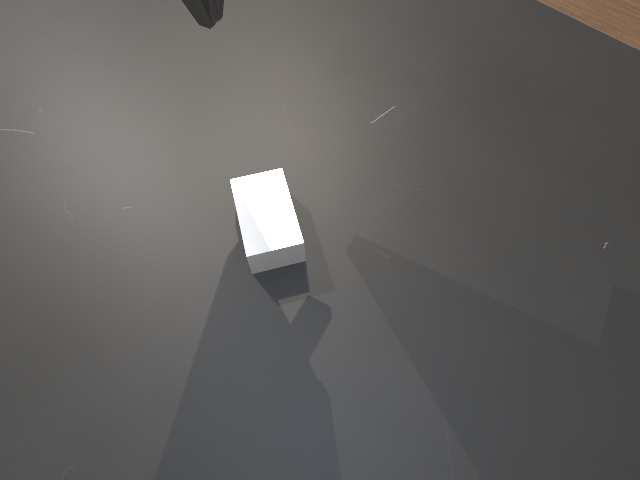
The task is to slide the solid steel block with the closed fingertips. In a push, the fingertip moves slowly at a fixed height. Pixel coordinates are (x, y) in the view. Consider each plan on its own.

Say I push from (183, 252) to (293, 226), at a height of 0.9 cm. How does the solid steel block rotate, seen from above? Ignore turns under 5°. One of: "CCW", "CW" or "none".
CCW

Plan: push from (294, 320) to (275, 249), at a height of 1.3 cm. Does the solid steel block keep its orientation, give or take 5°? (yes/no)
yes

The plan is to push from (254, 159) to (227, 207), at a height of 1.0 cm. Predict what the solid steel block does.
It slides, and turns counterclockwise by about 35° (seen from above).

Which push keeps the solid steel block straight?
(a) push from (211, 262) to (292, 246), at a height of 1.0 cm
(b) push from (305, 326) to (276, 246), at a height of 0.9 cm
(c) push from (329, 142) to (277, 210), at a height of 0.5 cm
(b)

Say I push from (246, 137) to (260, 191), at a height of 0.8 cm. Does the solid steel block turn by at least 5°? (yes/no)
no

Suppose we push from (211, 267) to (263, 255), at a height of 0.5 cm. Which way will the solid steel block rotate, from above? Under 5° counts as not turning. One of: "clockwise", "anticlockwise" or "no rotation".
anticlockwise
